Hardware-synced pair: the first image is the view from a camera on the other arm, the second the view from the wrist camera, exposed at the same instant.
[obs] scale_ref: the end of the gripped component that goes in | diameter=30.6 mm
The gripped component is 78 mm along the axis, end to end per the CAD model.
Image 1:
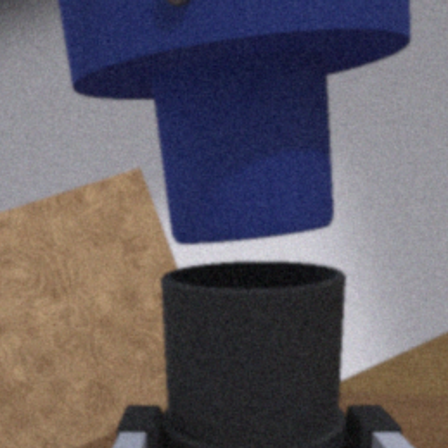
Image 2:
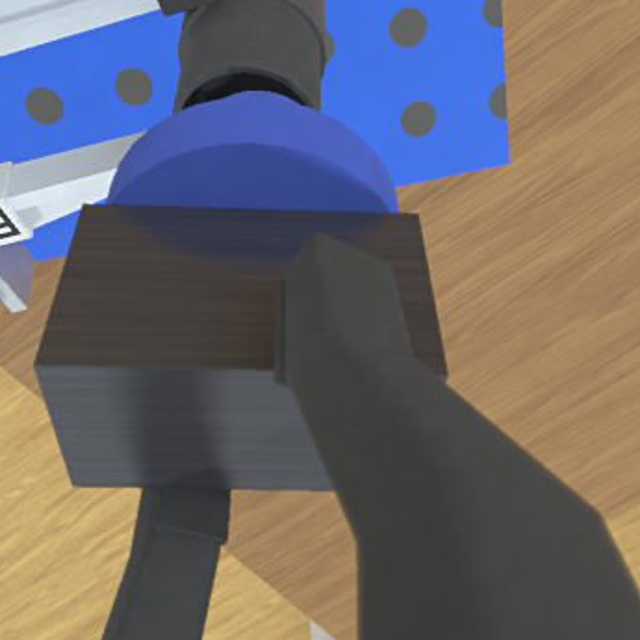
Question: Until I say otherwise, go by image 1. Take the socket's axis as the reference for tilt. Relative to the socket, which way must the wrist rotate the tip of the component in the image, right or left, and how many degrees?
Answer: Left, 5 degrees

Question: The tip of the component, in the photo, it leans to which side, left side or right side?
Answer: right

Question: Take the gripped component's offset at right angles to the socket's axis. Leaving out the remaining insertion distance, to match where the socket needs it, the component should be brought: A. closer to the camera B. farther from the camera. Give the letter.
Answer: A

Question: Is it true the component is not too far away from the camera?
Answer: No

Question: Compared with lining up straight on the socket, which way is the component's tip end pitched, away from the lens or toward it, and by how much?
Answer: Toward the lens, 2°
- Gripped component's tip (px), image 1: (252, 233)
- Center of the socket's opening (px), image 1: (252, 273)
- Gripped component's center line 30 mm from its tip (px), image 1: (236, 55)
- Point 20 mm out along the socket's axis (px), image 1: (252, 159)
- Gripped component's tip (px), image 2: (258, 149)
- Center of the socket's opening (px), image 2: (246, 131)
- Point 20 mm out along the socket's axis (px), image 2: (241, 190)
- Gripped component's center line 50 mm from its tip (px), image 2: (250, 306)
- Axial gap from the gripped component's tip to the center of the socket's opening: 7.0 mm
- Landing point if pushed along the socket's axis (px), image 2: (259, 129)
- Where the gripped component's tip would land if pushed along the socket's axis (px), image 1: (252, 271)
